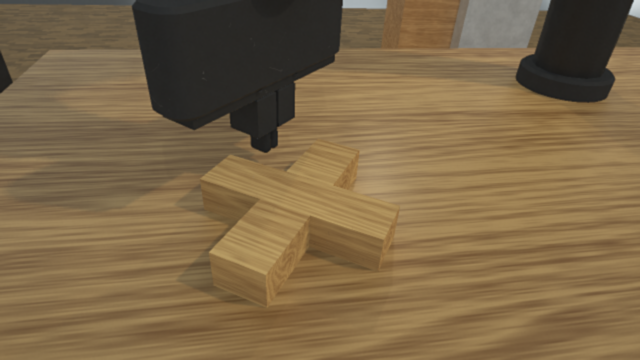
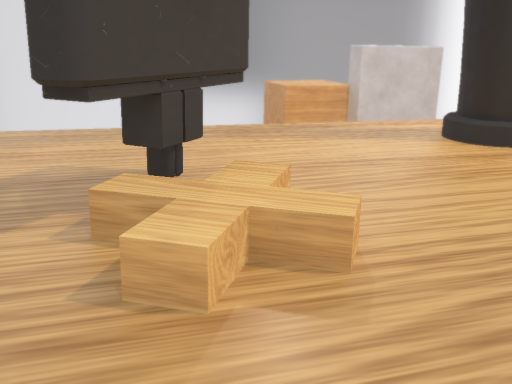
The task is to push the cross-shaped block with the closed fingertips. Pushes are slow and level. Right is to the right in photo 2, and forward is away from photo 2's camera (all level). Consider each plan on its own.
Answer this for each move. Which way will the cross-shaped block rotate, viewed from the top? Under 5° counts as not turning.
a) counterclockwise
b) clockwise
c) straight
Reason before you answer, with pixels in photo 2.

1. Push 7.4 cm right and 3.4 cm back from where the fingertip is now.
Center of mass: (224, 217)
Path: (165, 176) to (317, 198)
Looking along the push, its line passes 3.5 cm left of the center of mass.
Pushing on the left turns it clockwise.
Answer: b

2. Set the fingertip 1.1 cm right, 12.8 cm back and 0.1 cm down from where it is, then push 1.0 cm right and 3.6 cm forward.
Center of mass: (224, 217)
Path: (129, 289) to (182, 244)
Looking along the push, its line passes 0.2 cm left of the center of mass.
That leaves almost no lever to turn it.
Answer: c
